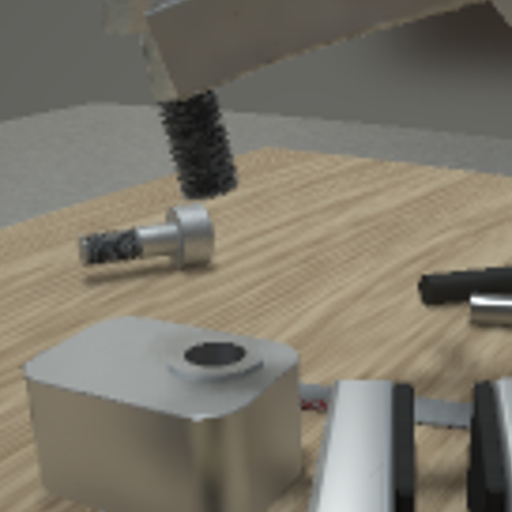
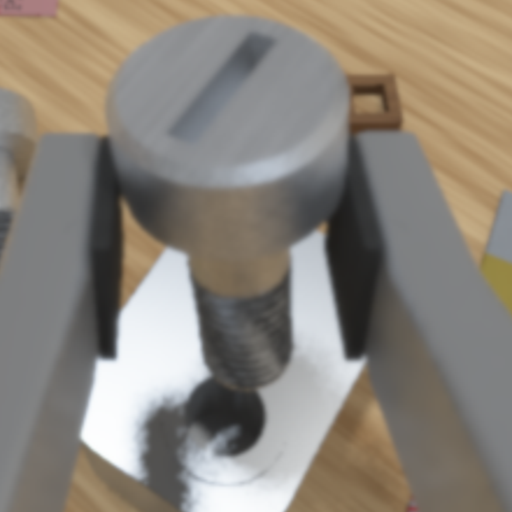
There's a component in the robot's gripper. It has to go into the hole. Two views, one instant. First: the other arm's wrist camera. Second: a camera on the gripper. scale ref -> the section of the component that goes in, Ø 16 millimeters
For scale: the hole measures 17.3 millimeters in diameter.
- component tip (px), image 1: (211, 190)
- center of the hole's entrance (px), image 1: (215, 354)
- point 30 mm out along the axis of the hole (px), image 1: (210, 248)
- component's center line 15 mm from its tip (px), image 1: (196, 136)
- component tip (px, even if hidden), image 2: (247, 349)
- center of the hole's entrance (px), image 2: (225, 414)
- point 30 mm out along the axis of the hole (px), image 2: (232, 372)
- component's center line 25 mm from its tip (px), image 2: (239, 263)
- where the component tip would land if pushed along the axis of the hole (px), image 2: (233, 417)
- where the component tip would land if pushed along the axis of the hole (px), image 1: (217, 351)
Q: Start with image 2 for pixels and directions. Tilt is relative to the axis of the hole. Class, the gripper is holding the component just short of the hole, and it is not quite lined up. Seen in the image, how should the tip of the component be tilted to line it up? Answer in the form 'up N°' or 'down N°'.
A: up 13°
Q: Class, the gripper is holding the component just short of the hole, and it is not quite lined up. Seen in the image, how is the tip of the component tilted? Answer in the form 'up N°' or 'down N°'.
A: down 13°
